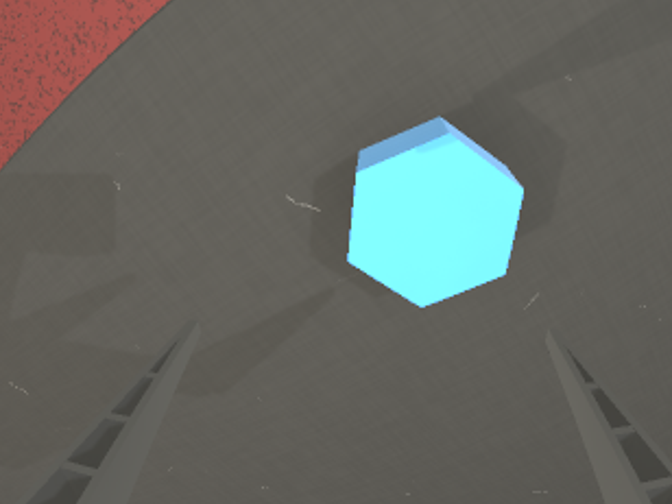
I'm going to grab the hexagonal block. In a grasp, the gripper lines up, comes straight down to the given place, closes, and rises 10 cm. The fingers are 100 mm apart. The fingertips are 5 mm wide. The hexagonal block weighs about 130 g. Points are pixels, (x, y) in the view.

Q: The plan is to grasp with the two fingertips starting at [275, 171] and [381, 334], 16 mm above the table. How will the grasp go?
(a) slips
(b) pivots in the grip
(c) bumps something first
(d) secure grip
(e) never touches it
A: e
